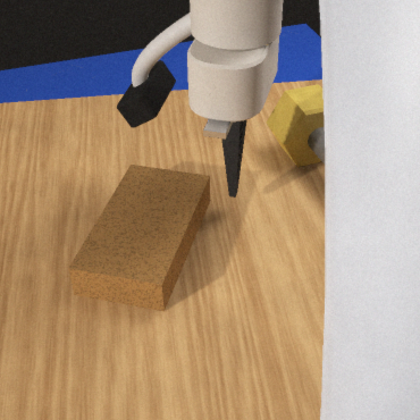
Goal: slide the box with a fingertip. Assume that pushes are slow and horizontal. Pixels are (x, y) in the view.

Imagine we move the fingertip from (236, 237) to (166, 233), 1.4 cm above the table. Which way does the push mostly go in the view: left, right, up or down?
left

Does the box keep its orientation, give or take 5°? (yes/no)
yes
